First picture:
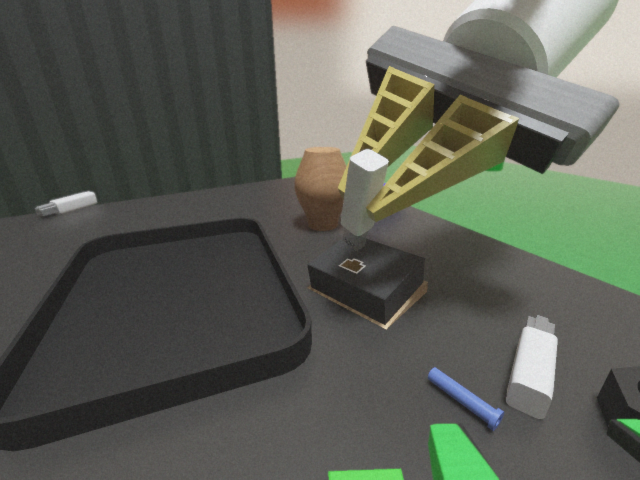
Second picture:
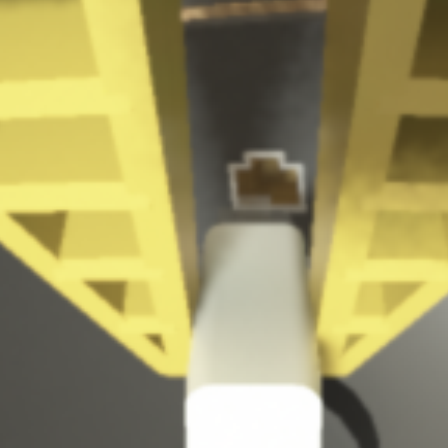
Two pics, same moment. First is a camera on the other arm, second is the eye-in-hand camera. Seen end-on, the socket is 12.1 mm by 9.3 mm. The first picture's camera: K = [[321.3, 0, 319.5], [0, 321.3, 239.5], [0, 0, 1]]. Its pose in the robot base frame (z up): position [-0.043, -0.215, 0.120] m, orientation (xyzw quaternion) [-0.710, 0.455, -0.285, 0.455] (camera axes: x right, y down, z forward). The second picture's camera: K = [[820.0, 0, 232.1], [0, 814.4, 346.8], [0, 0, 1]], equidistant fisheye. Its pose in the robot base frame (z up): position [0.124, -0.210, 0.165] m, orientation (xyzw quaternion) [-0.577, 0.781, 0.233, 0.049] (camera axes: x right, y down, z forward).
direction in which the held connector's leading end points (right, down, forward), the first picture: [-0.05, 0.68, 0.74]
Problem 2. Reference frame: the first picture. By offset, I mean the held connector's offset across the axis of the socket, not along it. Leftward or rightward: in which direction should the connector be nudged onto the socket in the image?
Leftward
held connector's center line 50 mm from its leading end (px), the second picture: [253, 408]
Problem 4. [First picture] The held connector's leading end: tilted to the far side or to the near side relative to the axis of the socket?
far side
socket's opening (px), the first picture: [352, 265]
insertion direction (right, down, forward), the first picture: [0.12, 0.84, 0.53]
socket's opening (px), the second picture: [267, 187]
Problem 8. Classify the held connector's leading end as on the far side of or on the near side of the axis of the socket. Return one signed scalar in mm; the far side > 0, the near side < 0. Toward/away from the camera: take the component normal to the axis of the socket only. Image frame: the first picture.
-3
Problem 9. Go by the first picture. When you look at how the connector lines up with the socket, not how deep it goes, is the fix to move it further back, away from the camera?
Yes
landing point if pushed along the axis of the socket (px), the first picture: [355, 268]
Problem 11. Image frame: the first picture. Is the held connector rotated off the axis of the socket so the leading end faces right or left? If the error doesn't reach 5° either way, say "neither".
left
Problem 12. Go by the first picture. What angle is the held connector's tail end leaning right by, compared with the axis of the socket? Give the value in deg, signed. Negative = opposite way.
10
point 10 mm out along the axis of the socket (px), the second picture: [250, 203]
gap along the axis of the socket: 18 mm
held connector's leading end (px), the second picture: [254, 226]
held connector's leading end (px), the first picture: [353, 243]
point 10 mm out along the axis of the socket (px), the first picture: [350, 252]
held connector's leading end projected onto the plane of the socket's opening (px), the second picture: [285, 193]
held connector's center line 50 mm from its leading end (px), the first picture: [367, 170]
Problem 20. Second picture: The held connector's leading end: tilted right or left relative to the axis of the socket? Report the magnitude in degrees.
left, 18°
